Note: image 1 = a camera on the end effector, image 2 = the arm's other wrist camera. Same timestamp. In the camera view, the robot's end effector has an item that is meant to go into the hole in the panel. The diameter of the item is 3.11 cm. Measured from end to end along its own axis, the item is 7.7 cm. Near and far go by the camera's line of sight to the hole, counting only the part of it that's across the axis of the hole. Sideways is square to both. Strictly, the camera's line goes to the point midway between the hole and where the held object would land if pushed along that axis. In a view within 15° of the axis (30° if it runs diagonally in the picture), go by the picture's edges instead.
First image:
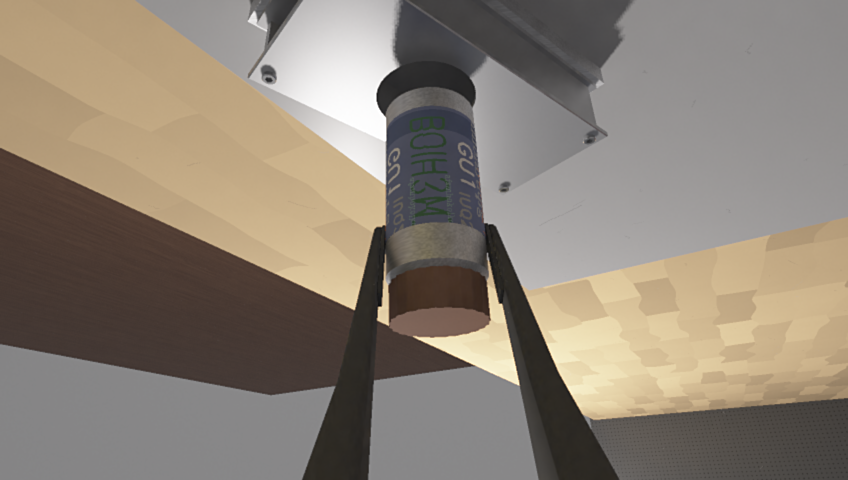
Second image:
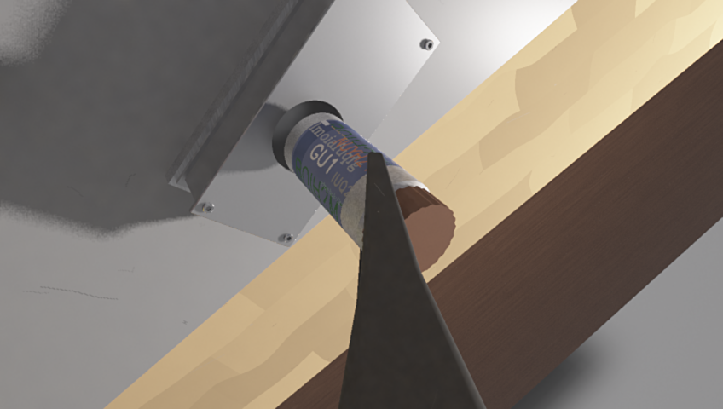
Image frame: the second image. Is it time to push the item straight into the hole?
Yes. It's lined up and straight, so push it straight in.
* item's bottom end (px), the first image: (429, 114)
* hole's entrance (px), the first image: (426, 98)
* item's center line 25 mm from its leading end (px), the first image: (432, 172)
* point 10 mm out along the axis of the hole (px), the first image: (426, 120)
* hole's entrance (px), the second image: (309, 138)
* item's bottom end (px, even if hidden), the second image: (315, 144)
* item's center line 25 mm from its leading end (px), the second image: (342, 170)
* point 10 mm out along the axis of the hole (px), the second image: (319, 147)
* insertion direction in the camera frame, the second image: [-0.51, -0.51, 0.69]
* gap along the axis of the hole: 8 mm
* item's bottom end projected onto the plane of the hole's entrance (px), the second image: (307, 137)
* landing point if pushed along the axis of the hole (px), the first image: (428, 96)
